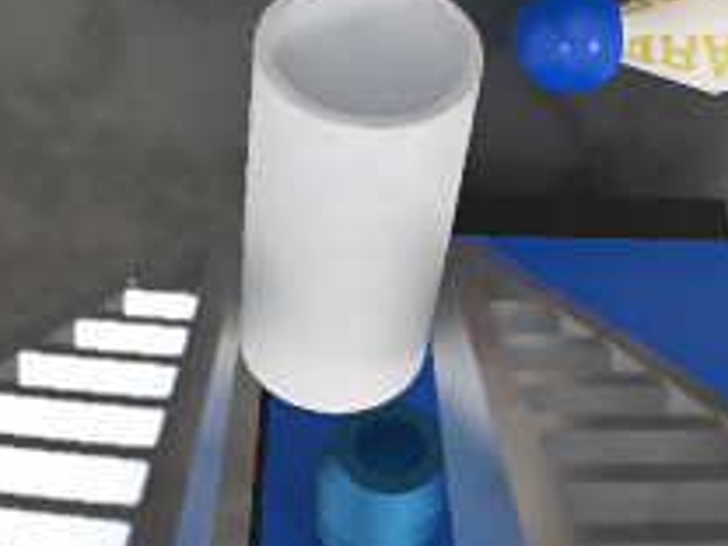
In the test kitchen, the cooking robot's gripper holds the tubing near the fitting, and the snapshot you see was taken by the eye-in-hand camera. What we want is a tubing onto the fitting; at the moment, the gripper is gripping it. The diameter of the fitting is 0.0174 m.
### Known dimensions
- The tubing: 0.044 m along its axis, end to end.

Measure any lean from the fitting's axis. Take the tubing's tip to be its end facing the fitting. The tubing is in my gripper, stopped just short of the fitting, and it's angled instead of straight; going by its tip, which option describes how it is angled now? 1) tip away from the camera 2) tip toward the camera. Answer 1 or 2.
2
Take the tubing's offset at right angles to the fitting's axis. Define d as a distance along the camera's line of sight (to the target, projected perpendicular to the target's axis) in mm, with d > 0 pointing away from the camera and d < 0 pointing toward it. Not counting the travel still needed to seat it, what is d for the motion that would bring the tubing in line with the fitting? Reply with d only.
1.1
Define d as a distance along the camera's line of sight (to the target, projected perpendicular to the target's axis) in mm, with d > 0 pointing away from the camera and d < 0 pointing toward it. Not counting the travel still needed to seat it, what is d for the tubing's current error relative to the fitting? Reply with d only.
-1.1
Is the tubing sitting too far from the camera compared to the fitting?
No
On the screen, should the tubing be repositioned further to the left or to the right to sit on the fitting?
It should be repositioned further to the right.
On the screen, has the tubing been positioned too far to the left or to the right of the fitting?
It has been positioned too far to the left.
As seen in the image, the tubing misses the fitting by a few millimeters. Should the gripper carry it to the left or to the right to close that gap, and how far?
To the right, 8.1 mm
